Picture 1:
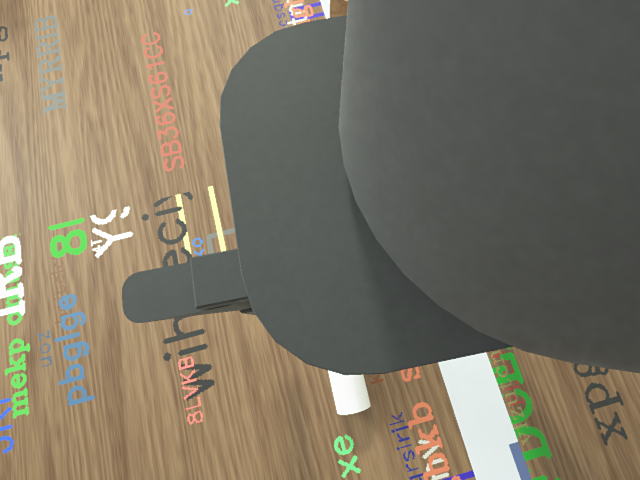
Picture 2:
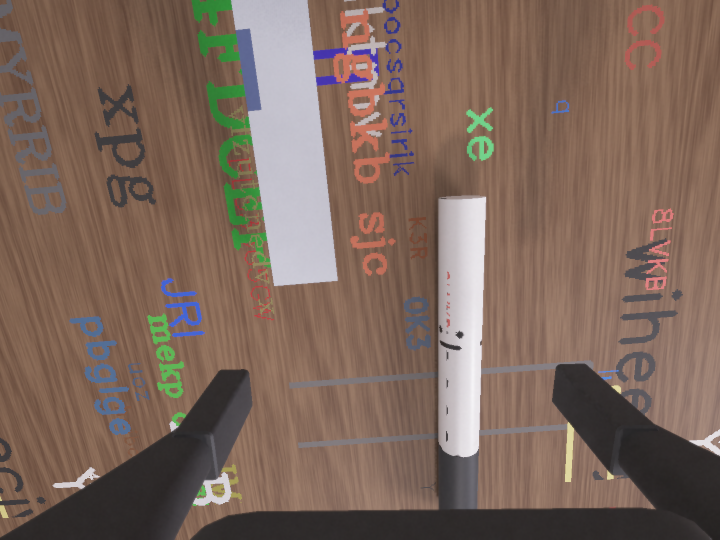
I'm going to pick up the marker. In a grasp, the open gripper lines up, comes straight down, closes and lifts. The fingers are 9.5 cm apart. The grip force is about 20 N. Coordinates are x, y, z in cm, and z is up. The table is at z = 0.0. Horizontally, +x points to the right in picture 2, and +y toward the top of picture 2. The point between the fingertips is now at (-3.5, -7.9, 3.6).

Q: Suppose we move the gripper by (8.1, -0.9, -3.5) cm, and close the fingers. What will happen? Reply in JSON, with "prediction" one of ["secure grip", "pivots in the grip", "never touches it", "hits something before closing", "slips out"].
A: {"prediction": "hits something before closing"}

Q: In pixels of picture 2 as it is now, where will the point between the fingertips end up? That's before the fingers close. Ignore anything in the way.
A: (592, 359)

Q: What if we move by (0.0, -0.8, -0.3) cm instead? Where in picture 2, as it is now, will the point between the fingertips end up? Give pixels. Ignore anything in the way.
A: (399, 403)

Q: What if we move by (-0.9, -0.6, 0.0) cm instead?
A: (372, 403)

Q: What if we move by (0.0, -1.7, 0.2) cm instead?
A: (400, 434)

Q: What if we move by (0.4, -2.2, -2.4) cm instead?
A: (404, 404)
